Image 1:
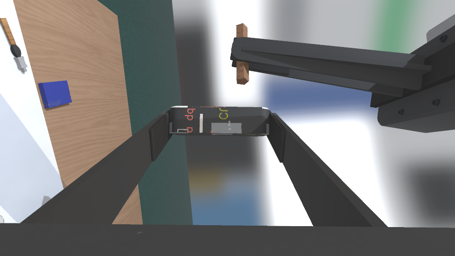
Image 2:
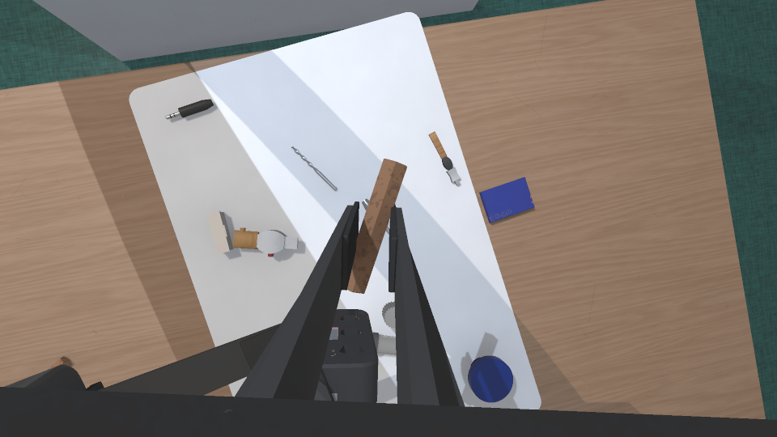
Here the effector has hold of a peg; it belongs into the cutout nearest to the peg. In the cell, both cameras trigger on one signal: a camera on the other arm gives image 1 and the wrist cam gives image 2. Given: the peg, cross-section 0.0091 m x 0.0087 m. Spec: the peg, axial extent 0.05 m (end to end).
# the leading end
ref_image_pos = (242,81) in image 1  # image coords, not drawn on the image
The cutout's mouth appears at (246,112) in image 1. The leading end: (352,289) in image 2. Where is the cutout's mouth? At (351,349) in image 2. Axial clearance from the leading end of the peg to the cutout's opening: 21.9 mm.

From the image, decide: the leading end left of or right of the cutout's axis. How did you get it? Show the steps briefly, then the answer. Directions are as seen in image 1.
Leading end at (242,81), cutout at (246,112)
Gap along the axis ≈ 21.9 mm
Pushed straight in, it lands at (241,112)
Its miss has a component of 4.6 px left
Scale that way ≈ 1.44 px/mm
Offset = 4.6 / 1.44 = 3.2 mm
Answer: Left

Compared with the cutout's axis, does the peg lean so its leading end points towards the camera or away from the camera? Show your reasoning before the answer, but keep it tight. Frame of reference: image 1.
Leading end at (242,81)
30 mm back along its center line: (241,47)
If it were straight, that would be at (242,40)
The difference has a component of 5.2 px away from the camera
At about 0.6 px/mm, that's 5.2 / 0.6 = 8.7 mm
Its tail end leans asin(8.7 / 30) = 17° that way, so its leading end points towards the camera
Answer: Towards

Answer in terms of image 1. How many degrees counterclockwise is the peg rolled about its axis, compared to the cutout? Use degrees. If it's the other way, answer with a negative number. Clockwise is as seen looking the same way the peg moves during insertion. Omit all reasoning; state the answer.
-6
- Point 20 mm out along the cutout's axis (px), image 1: (246,84)
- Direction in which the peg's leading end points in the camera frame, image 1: [-0.01, 0.93, -0.37]
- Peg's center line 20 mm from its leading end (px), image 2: (369,238)
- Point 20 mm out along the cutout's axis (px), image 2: (353,296)
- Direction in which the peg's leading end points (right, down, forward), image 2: [-0.32, 0.95, 0.05]
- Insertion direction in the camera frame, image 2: [-0.03, 1.00, 0.09]
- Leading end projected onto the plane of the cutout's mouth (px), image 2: (351,346)

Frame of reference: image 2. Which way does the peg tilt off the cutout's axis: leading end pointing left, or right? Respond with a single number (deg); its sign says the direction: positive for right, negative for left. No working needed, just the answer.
-17

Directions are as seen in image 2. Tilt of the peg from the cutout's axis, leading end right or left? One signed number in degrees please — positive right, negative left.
-17
